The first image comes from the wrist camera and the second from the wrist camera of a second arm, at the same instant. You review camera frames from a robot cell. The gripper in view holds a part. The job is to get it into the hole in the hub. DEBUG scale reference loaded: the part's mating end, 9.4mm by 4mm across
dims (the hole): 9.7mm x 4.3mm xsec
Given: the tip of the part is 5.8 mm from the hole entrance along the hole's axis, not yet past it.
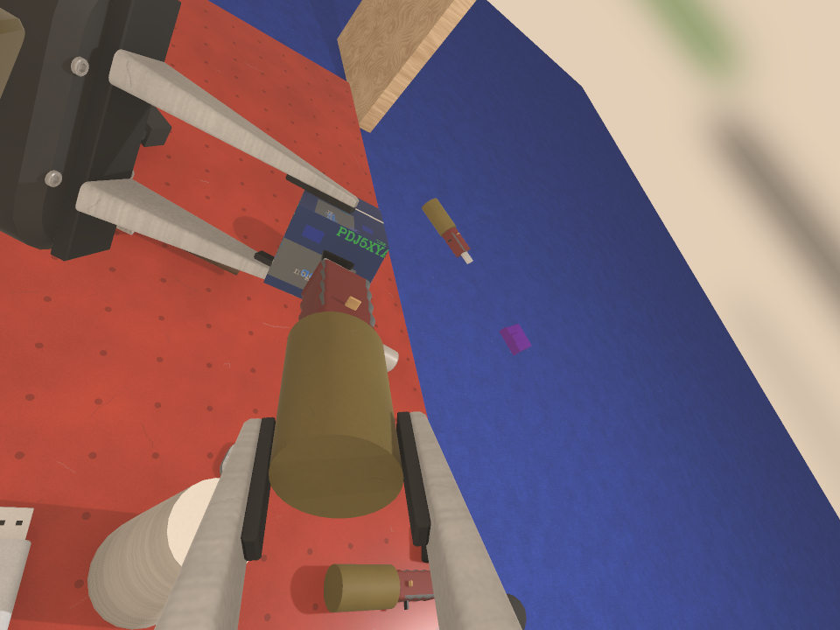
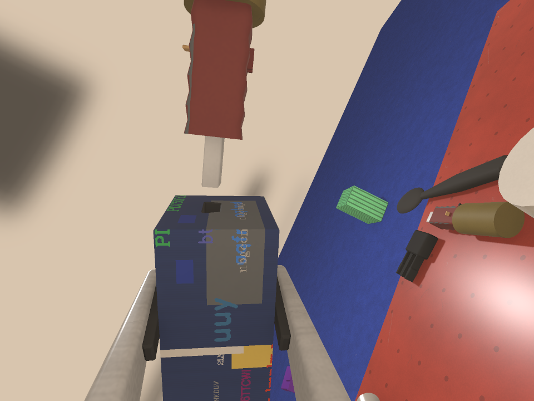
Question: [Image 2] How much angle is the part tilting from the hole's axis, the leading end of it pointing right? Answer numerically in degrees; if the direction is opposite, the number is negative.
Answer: -5
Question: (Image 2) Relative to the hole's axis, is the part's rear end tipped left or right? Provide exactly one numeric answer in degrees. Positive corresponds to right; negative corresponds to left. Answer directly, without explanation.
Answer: 5
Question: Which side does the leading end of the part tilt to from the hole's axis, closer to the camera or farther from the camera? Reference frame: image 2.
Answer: Closer
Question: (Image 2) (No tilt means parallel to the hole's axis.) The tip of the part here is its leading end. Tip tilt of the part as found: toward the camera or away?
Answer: As found, the tip is tilted 4° toward the camera.
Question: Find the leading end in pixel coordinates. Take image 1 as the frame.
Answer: (335, 270)
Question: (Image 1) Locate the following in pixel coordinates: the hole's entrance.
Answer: (336, 263)
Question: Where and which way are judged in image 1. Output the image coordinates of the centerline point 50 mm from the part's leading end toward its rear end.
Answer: (337, 377)
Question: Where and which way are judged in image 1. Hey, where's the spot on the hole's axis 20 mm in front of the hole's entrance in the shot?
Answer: (334, 288)
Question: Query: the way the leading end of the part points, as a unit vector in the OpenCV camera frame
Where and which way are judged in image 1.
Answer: [-0.14, -0.52, 0.84]
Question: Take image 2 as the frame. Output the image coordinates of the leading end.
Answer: (211, 185)
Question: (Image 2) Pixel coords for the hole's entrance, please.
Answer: (212, 207)
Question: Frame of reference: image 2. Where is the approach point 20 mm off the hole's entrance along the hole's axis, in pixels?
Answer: (211, 127)
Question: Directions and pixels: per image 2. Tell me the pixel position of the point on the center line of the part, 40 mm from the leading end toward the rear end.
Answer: (224, 13)
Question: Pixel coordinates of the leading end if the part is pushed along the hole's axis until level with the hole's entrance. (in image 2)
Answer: (211, 207)
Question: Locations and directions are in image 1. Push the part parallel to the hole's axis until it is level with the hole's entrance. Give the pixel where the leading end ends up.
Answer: (336, 263)
